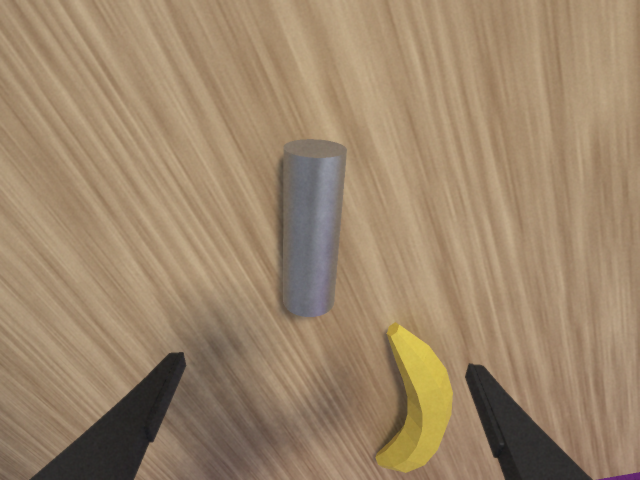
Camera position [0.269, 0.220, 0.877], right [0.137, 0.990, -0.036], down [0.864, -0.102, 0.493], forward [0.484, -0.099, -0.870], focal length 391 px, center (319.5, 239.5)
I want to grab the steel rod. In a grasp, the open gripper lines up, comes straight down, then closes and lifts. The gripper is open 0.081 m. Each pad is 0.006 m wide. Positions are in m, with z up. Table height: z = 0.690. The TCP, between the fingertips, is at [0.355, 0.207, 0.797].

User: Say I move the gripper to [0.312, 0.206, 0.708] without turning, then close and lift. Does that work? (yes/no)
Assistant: no

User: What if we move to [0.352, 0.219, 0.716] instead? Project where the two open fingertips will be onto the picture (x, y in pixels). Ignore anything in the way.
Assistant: [267, 219] and [443, 225]

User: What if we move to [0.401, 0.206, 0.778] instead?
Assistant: [234, 408] and [443, 417]

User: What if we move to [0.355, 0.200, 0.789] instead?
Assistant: [171, 342] and [436, 352]

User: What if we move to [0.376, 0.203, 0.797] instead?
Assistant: [194, 407] and [451, 418]

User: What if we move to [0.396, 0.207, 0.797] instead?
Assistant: [221, 444] and [461, 455]

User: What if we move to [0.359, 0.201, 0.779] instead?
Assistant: [189, 329] and [432, 339]
